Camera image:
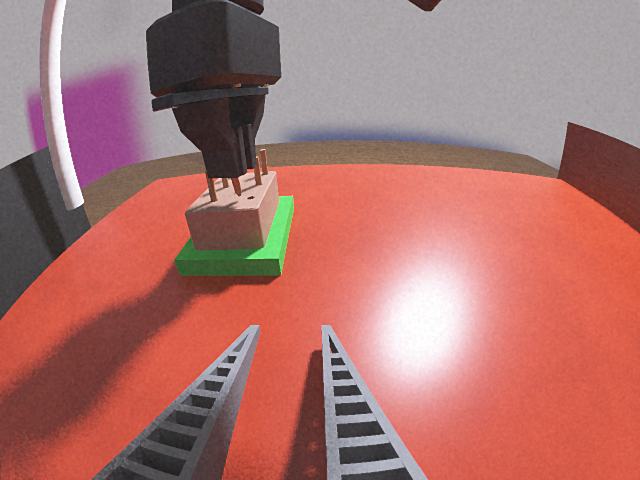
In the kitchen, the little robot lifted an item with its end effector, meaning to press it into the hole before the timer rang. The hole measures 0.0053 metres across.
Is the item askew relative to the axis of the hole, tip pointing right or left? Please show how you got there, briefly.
Tip at x=239, y=195
10 mm back along its center line: x=235, y=182
If it were straight, that would be at x=237, y=181
The difference has a component of 1.7 px left
At about 1.54 px/mm, that's 1.7 / 1.54 = 1.1 mm
Its back end leans asin(1.1 / 10) = 6° that way, so its tip points right
Final answer: Right
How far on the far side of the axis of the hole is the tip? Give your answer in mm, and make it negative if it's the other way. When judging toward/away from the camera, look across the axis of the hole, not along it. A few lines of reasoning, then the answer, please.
Tip at x=239, y=195, hole at x=250, y=197
Gap along the axis ≈ 3.1 mm
Pushed straight in, it lands at x=240, y=200
Its miss has a component of 0.4 px towards the camera
Scale that way ≈ 0.53 px/mm
Offset = 0.4 / 0.53 = 0.8 mm
Final answer: -0.8
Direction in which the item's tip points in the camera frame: [0.10, 0.74, 0.66]
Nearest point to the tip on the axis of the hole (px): x=250, y=193
